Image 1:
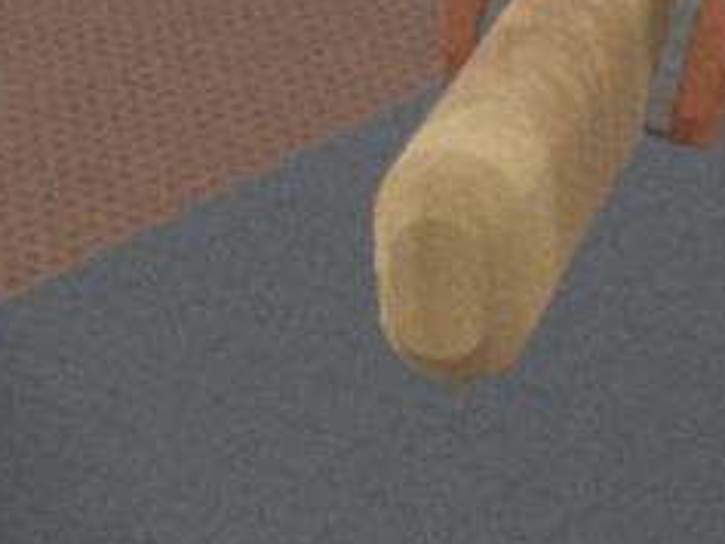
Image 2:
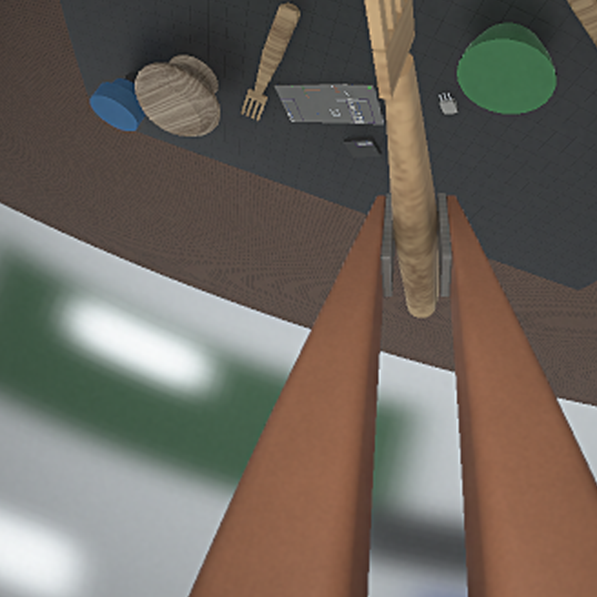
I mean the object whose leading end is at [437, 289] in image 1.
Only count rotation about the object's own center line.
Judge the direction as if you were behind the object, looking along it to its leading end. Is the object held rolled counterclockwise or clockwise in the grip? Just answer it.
clockwise
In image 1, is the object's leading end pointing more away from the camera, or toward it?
toward
